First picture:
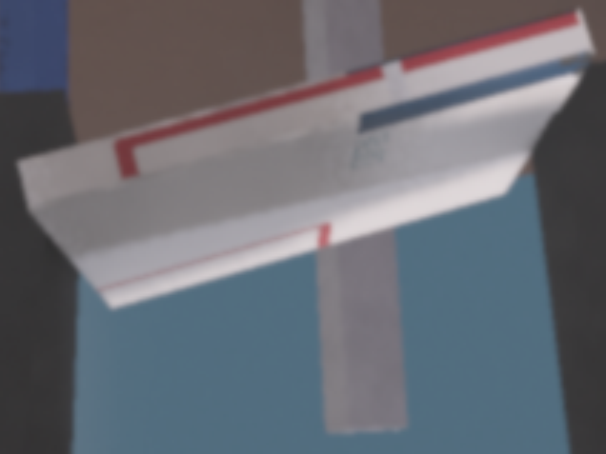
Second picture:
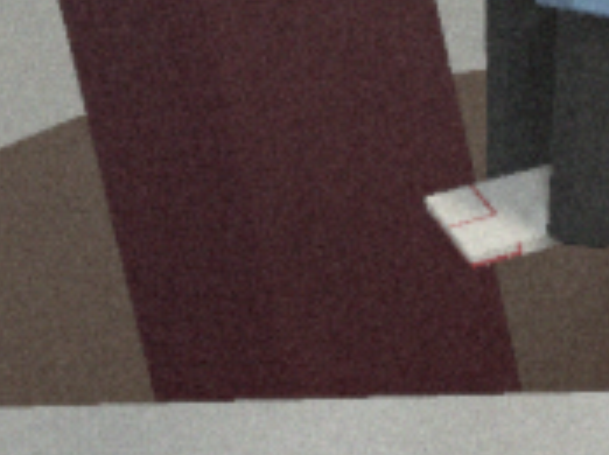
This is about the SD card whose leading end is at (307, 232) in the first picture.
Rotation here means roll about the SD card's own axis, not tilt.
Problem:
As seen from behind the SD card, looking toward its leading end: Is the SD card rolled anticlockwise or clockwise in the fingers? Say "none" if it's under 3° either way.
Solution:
Anticlockwise
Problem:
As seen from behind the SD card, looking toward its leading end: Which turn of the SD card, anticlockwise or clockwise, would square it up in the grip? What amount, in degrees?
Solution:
Clockwise, 13°
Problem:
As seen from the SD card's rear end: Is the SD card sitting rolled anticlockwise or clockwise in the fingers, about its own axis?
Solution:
Anticlockwise
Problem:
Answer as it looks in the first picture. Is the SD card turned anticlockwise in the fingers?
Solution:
Yes
